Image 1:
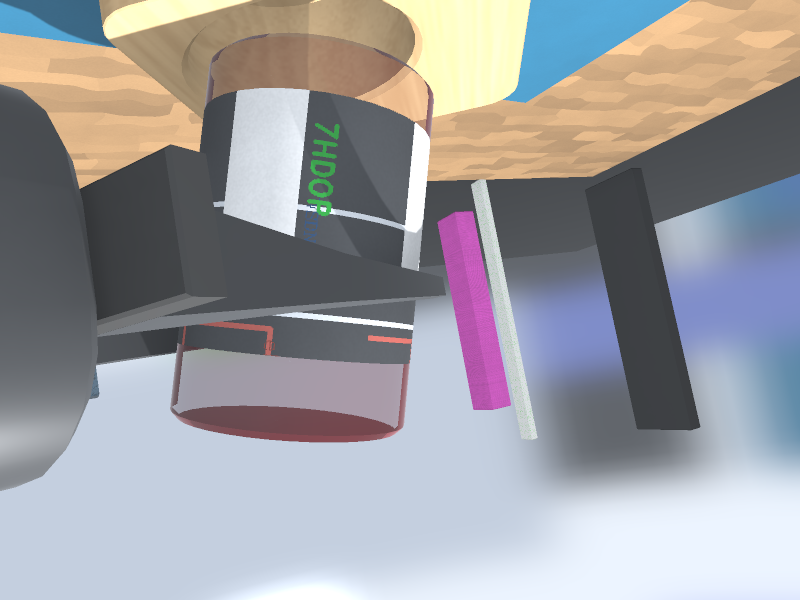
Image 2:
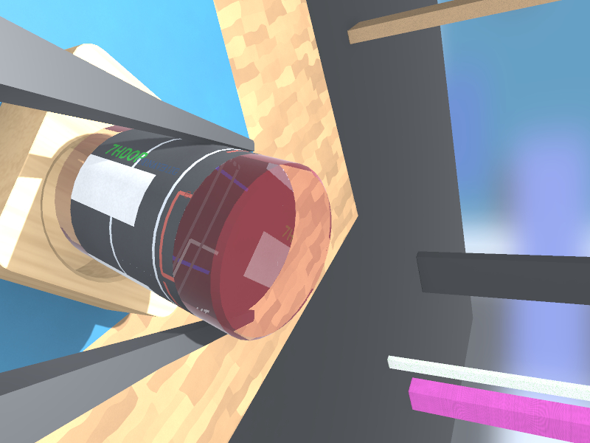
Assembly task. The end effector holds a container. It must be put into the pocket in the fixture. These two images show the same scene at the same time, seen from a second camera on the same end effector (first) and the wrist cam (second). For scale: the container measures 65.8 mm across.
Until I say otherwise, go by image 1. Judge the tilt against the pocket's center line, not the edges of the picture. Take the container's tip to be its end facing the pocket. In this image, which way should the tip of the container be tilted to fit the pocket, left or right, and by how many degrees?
Left, 15.5 degrees
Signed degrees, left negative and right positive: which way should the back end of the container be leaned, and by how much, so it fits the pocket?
+15.5°
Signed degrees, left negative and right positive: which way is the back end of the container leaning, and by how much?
-15.5°
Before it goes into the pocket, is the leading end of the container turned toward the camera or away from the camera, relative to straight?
toward
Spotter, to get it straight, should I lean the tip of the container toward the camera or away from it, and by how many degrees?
Away from the camera, 3.5°
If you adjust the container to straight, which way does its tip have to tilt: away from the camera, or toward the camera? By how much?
Away from the camera, 3.5 degrees
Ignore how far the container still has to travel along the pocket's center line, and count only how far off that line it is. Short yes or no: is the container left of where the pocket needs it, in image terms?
No
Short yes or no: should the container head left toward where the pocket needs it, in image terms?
Yes
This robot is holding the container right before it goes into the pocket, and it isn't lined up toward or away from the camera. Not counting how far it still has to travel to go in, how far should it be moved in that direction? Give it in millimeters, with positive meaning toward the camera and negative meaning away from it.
-5.8 mm
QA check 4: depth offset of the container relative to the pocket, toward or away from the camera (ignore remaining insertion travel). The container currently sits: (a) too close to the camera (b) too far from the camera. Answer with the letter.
a
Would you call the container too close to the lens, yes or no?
Yes
